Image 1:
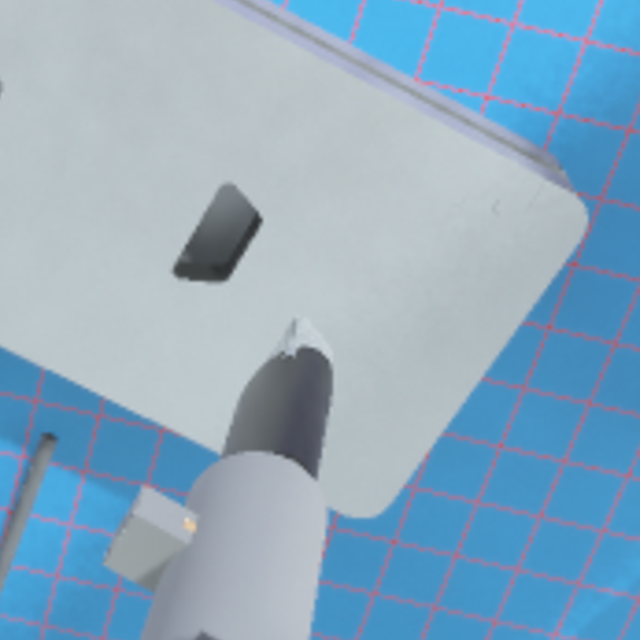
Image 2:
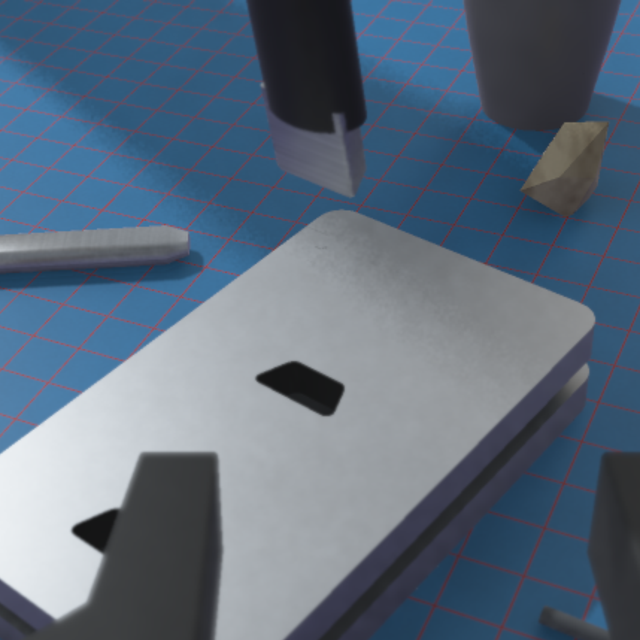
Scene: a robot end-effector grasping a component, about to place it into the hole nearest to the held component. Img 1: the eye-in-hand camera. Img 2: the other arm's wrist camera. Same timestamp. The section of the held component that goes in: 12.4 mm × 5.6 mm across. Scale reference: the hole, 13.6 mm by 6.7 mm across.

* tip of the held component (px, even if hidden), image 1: [290, 371]
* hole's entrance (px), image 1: [220, 239]
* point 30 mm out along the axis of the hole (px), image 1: [224, 341]
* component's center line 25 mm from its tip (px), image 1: [267, 467]
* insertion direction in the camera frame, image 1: [0.09, -0.51, 0.86]
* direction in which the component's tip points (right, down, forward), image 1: [0.23, -0.44, 0.87]
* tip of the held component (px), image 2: [327, 171]
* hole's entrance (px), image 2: [304, 385]
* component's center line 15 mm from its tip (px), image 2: [310, 71]
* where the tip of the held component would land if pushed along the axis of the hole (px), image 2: [337, 354]
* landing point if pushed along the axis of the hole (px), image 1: [278, 265]
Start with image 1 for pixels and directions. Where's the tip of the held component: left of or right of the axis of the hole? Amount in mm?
7 mm right
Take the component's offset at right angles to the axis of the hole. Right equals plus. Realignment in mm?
-7 mm
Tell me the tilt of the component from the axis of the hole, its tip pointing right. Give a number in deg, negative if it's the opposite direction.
7.3
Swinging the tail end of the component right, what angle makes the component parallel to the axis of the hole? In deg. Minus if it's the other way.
7.3
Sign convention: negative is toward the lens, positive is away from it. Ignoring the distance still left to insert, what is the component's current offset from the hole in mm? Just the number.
4
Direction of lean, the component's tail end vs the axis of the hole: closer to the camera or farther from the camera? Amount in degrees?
4.6 degrees closer
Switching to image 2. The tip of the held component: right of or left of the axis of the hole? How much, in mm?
5 mm right
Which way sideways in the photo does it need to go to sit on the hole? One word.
left
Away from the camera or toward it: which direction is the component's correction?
Toward the camera.
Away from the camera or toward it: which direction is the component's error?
Away from the camera.
